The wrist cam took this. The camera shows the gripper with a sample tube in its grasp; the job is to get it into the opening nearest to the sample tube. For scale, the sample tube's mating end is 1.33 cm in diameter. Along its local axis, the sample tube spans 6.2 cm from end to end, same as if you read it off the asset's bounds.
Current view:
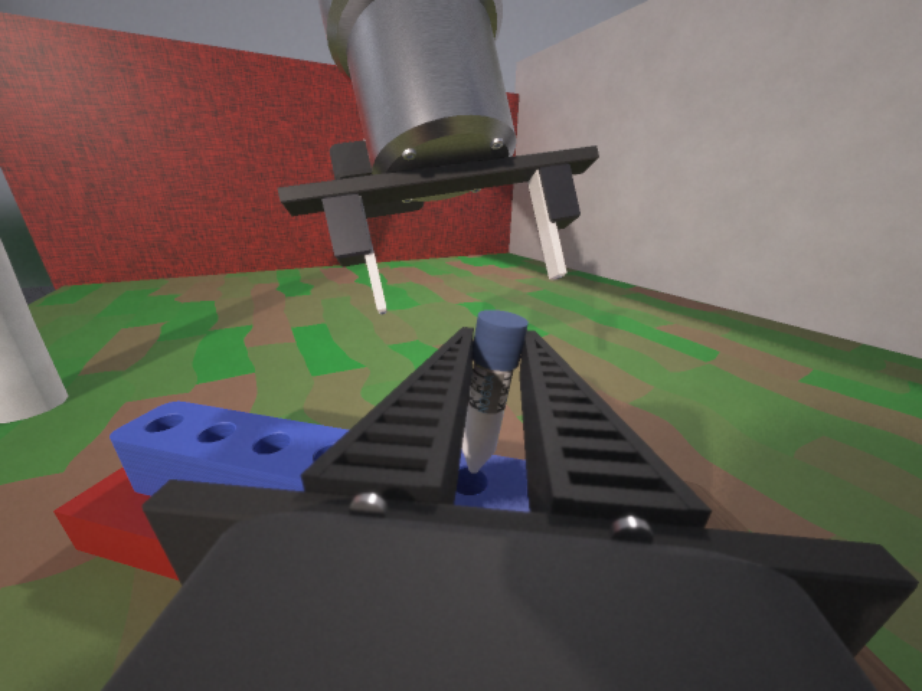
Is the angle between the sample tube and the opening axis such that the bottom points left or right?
Left
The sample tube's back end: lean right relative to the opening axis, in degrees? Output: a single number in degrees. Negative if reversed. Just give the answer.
7
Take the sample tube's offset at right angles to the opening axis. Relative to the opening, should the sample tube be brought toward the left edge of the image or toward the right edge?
It should be brought toward the left edge.
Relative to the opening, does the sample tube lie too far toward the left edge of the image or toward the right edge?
It lies too far toward the right edge.
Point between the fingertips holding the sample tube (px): (497,352)
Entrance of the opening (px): (469,479)
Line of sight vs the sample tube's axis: 49 degrees
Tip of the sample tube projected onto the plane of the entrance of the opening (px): (473,478)
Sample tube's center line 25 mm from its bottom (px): (484,415)
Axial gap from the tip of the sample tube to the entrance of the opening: 4.3 mm
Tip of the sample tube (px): (473,470)
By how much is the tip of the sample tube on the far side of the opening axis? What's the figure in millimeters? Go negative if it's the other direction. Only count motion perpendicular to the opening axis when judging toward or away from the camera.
0.6
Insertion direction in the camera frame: [-0.01, 0.92, 0.40]
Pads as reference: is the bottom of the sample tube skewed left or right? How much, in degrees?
7 degrees left
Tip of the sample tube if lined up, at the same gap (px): (469,470)
